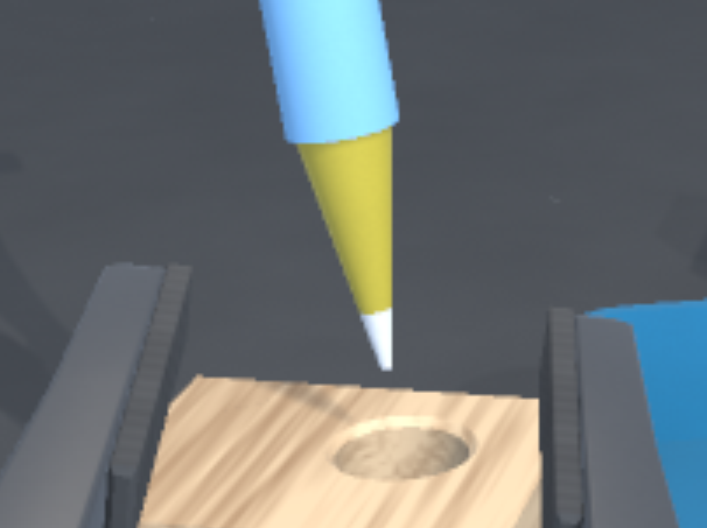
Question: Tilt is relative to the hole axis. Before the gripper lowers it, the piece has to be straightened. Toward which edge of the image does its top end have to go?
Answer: Right
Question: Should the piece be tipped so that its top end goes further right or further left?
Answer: right
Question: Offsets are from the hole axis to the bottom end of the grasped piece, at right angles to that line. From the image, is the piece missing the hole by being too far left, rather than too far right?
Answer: Yes
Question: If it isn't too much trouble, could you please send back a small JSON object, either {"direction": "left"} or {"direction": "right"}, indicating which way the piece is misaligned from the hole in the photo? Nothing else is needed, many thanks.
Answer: {"direction": "left"}
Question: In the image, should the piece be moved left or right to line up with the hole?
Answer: Right
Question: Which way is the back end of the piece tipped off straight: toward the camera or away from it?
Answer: The back end is tipped away from the camera.
